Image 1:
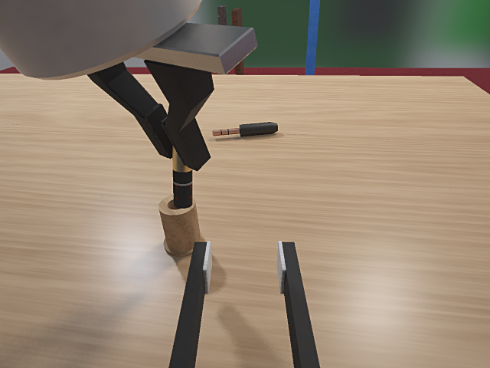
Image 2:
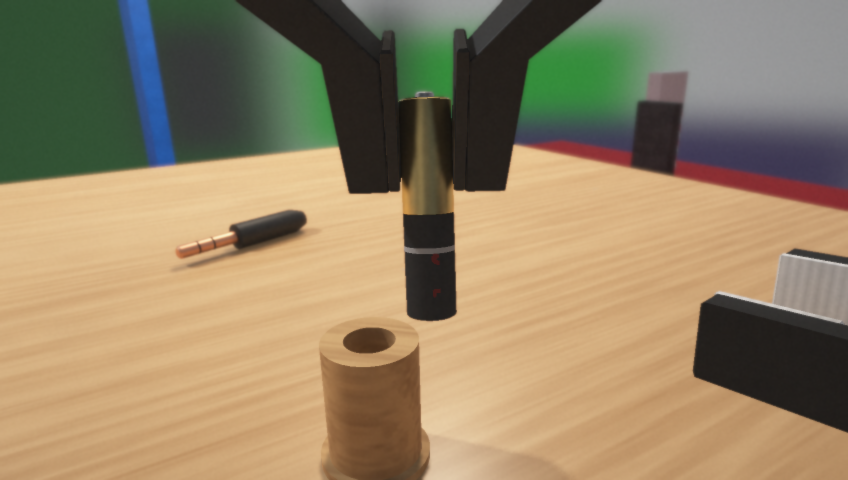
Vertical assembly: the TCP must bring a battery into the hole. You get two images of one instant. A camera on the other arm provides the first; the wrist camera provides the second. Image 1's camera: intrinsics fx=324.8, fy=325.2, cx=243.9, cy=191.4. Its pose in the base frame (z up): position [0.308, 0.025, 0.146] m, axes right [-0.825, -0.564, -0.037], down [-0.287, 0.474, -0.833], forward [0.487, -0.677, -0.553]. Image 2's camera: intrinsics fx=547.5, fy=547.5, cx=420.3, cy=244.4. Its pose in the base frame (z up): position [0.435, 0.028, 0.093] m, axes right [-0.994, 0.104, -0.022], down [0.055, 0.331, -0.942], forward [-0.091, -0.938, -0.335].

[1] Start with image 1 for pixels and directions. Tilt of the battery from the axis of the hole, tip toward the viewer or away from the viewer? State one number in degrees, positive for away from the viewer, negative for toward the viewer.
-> -7
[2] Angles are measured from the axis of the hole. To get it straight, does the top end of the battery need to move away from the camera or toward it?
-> Toward
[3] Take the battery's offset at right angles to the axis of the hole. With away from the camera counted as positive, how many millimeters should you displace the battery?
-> 14.9 mm
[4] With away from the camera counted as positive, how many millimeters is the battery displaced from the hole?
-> -14.9 mm
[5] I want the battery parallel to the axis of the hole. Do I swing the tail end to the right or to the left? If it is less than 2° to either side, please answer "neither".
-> Left
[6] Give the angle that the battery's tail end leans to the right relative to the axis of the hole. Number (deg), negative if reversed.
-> 8
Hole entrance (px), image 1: (177, 203)
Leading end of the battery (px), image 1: (183, 204)
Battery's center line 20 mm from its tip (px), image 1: (182, 171)
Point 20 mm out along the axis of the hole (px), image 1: (171, 175)
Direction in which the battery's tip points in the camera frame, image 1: [-0.07, 0.90, 0.42]
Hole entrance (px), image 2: (369, 339)
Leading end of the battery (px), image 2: (431, 314)
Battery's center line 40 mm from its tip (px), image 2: (425, 119)
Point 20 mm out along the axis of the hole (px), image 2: (364, 257)
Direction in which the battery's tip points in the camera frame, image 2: [0.04, 0.99, 0.16]
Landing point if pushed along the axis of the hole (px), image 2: (432, 351)
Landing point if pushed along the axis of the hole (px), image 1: (185, 217)
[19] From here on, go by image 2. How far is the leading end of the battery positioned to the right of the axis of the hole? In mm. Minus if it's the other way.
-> 13.8
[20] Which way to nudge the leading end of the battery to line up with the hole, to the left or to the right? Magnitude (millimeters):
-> Left, 13.8 mm
